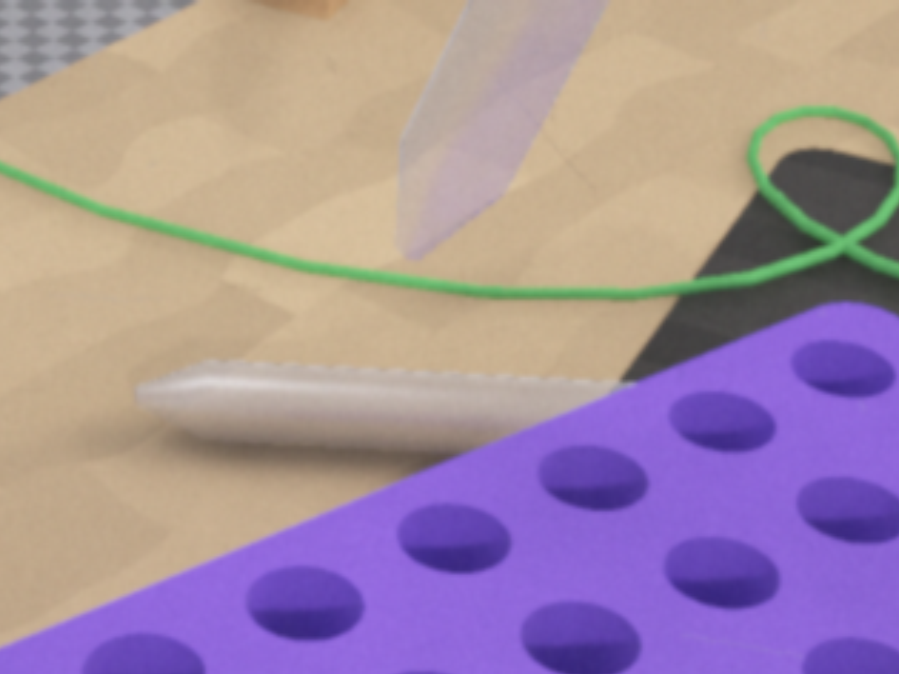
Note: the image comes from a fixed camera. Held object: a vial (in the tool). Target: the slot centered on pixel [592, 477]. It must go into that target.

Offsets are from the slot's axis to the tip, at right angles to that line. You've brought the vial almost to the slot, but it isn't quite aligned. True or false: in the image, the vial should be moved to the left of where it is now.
False
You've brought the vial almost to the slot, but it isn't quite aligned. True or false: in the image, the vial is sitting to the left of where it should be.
True
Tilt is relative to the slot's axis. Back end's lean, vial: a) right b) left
a
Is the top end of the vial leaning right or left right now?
Right
